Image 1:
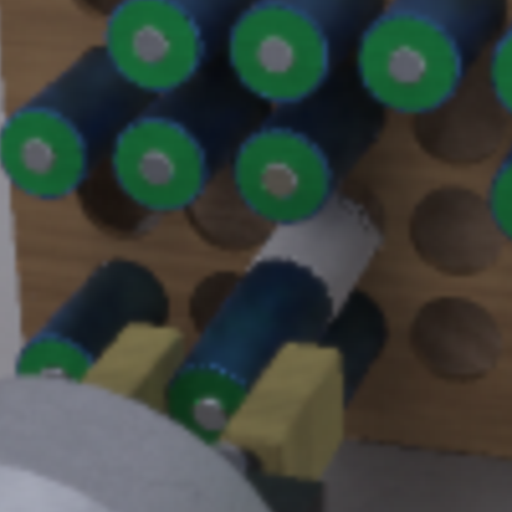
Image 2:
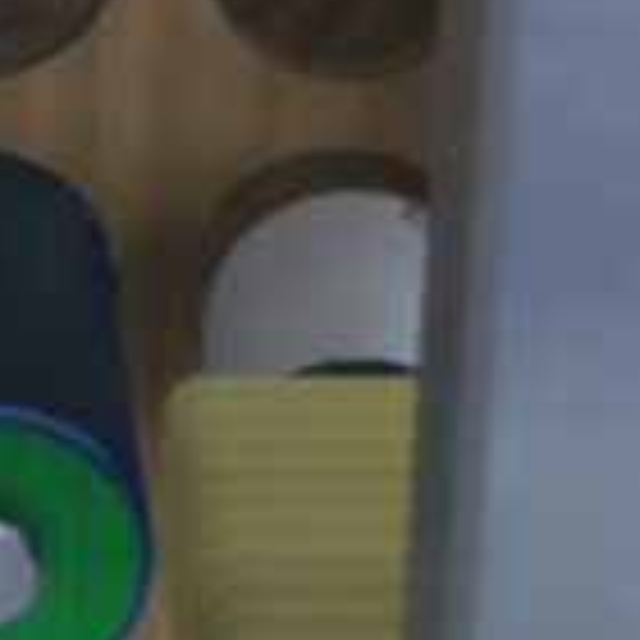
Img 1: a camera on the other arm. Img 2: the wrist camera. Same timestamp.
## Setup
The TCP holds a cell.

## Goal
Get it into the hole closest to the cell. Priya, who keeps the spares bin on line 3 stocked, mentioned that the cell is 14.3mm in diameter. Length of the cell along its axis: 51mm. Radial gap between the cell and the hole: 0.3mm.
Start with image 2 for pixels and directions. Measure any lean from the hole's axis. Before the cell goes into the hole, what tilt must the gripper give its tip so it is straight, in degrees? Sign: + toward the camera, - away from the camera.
+4°
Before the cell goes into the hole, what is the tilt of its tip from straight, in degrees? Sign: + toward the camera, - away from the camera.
-4°
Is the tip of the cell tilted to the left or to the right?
The tip is tilted to the right.
